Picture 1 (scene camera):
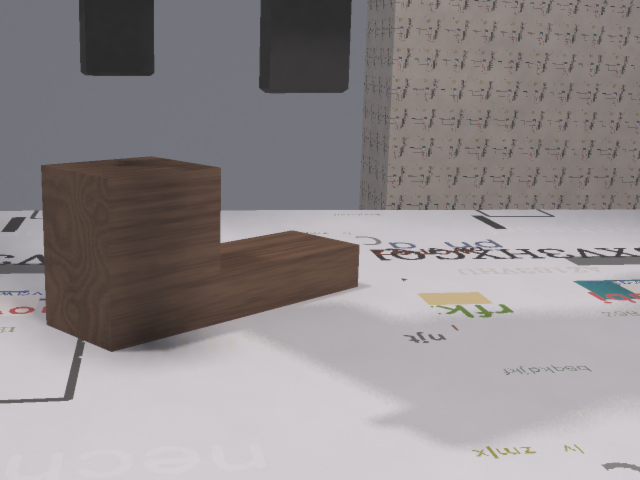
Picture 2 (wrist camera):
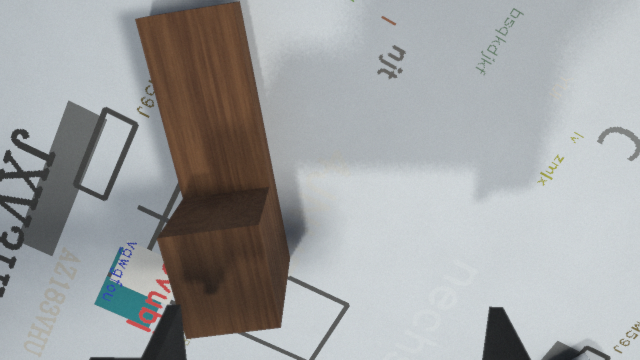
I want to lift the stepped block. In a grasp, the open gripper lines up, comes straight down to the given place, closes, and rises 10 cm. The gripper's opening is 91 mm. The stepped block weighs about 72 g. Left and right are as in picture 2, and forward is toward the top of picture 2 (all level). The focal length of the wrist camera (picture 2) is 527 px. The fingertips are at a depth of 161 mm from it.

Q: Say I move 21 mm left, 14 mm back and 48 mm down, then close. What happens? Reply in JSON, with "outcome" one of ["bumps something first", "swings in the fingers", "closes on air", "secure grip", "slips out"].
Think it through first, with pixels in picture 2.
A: Open fingertips: [166, 288] and [394, 290]
Their height above the table: 31 mm
Way in: clear.
The fingers overlap it by 20 mm from their tips.
Width at the pads: 40 mm
Once gripped, the pads press on it about 10° from head-on.
Weight: about 72 g
Center of mass: [225, 198], 35 mm horizontally from the middle of where it's gripped
The pads can hold that.
Answer: {"outcome": "secure grip"}

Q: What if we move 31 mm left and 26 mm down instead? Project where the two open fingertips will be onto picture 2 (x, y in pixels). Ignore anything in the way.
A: [114, 288] and [373, 289]

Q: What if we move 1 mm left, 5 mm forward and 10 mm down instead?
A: [189, 301] and [475, 303]

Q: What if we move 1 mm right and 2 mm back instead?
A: [188, 339] and [486, 341]

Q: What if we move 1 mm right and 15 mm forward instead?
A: [183, 293] and [492, 295]
